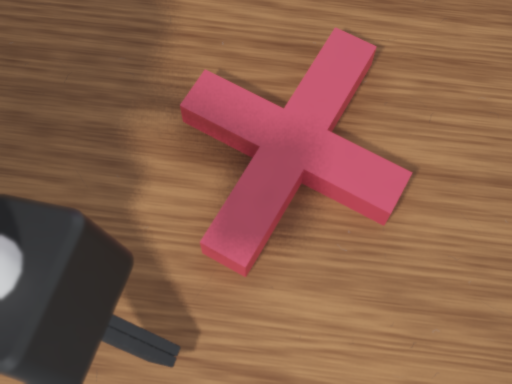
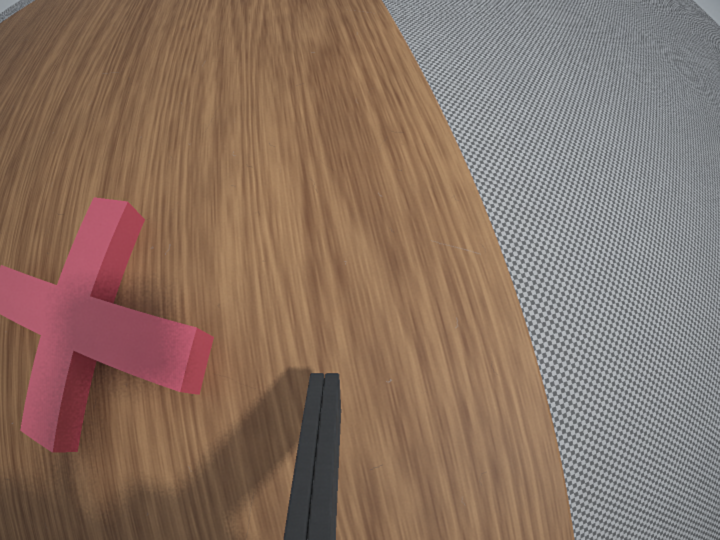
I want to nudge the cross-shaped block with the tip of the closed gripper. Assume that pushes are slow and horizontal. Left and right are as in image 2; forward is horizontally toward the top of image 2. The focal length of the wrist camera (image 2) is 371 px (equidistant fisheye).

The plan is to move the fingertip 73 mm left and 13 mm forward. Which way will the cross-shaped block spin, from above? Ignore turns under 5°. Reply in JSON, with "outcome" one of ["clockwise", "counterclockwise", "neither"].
{"outcome": "neither"}
